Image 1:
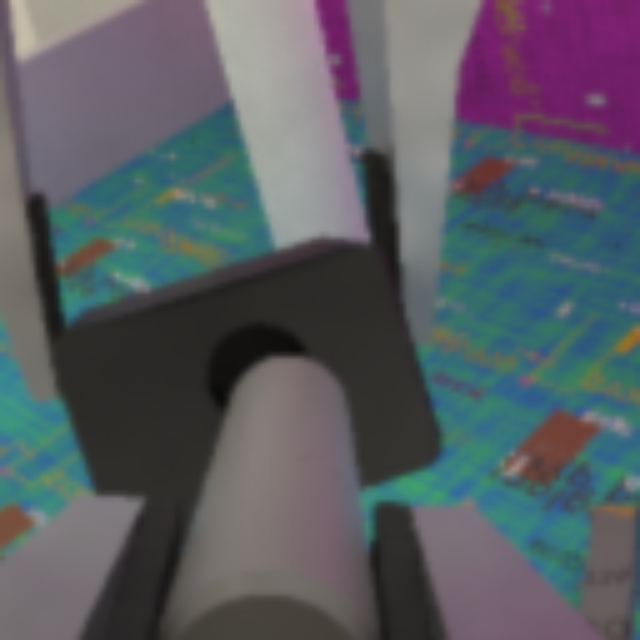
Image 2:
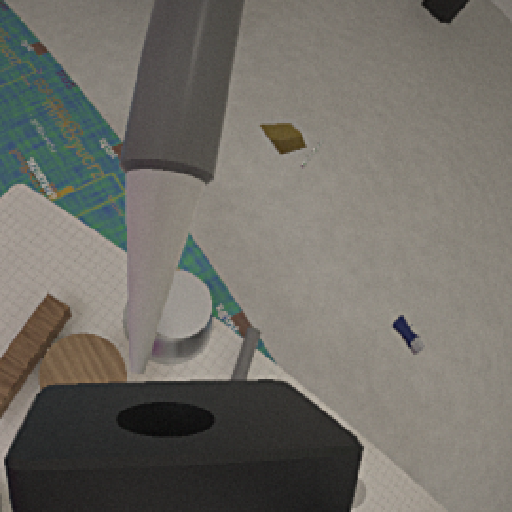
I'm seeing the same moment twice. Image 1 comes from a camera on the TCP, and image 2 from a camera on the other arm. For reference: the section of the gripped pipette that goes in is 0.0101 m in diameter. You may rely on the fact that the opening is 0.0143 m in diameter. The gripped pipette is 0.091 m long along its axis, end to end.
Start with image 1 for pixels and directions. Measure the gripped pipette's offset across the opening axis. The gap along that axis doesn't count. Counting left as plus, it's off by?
-3.6 mm
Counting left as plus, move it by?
3.6 mm
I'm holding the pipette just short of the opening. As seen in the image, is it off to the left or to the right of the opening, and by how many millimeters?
To the right, 3.6 mm
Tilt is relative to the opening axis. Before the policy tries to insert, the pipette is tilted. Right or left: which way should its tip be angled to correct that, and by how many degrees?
Left, 7 degrees
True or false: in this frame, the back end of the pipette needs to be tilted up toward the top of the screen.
True
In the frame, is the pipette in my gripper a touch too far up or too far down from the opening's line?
up
